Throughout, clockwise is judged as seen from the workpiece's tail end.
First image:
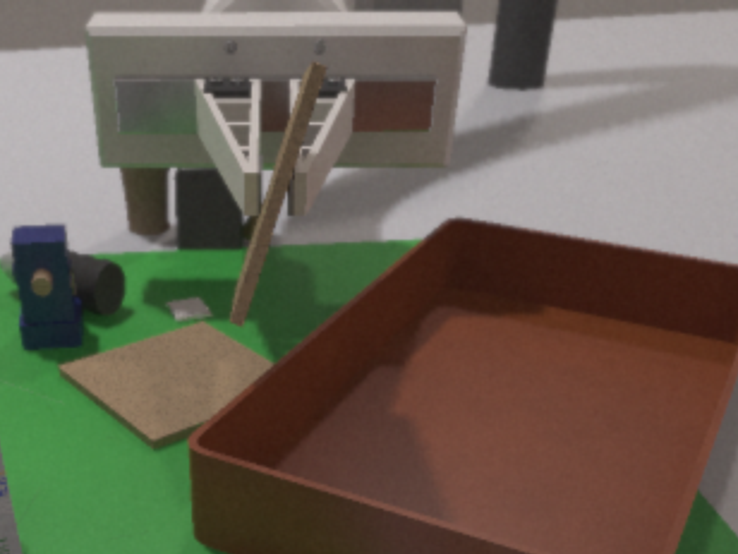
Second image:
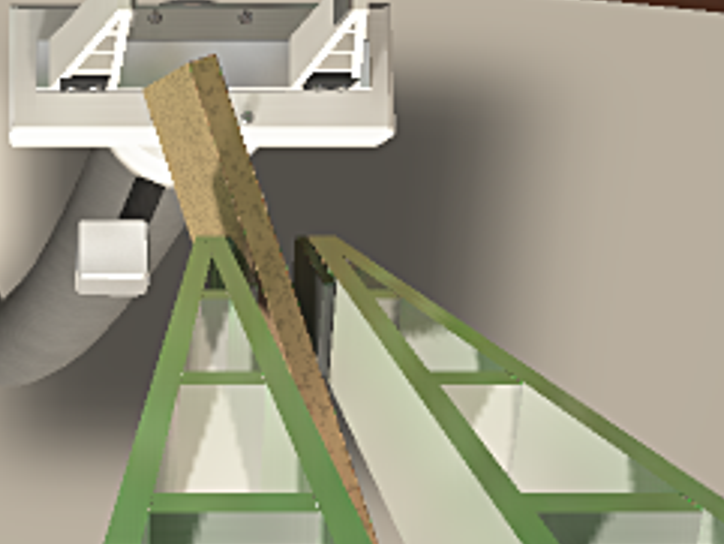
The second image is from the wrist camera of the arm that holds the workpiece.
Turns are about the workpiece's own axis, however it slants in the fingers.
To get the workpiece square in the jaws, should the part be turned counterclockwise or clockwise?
Clockwise
